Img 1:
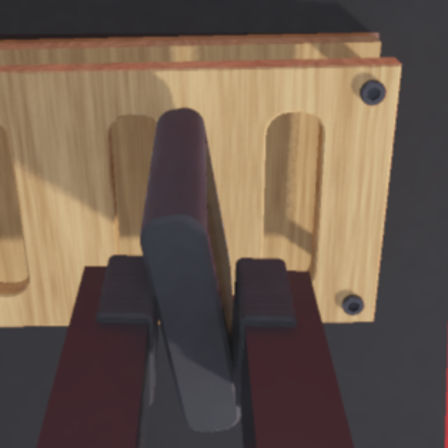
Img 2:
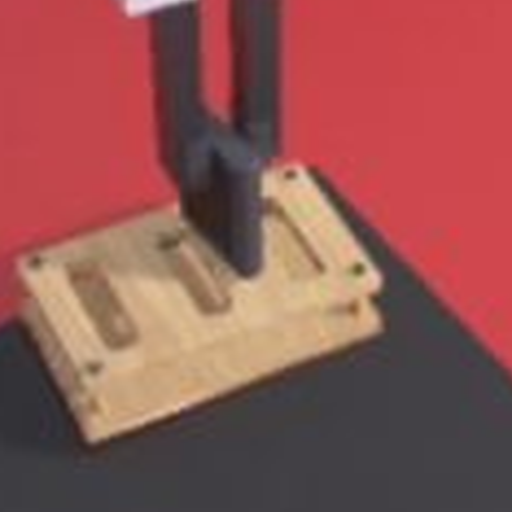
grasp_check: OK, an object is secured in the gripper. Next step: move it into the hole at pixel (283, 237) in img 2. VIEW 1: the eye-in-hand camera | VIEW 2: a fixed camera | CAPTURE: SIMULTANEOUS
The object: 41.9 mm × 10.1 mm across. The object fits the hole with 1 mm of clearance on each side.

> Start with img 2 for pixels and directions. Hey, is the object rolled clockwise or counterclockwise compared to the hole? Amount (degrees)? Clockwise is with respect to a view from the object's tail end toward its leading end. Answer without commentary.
Counterclockwise, 9°
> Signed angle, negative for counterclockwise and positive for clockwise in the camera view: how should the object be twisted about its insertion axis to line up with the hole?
9°
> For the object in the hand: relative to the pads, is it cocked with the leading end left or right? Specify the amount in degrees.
0°
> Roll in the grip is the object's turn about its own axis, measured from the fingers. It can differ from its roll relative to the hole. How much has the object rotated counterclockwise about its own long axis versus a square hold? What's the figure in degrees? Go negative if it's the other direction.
12
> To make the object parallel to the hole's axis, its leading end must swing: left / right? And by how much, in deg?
0°
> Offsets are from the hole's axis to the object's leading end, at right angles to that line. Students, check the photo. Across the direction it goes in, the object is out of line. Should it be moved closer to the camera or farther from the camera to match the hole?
Farther
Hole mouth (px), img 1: [291, 207]
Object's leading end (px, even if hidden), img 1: [195, 199]
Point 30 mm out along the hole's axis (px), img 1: [308, 273]
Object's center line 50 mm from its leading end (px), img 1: [193, 328]
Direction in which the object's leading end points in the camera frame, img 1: [0.01, -0.48, 0.88]
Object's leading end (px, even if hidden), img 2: [221, 242]
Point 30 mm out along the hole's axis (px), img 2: [282, 174]
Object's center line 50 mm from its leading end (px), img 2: [216, 133]
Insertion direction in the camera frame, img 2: [0.00, 0.70, 0.71]
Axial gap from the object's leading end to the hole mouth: 3.9 mm
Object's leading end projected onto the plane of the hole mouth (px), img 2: [221, 250]
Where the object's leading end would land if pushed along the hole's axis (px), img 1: [195, 191]
